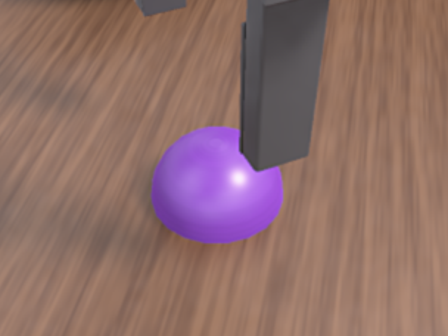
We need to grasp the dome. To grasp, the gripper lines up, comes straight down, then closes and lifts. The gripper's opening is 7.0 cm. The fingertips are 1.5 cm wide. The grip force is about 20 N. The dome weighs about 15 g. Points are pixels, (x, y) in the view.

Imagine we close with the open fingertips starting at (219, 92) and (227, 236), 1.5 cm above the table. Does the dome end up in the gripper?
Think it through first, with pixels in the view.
Way in: clear.
The fingers overlap it by 0.8 cm from their tips.
They meet a corner or a slope.
That's too steep for friction to hold.
Answer: No
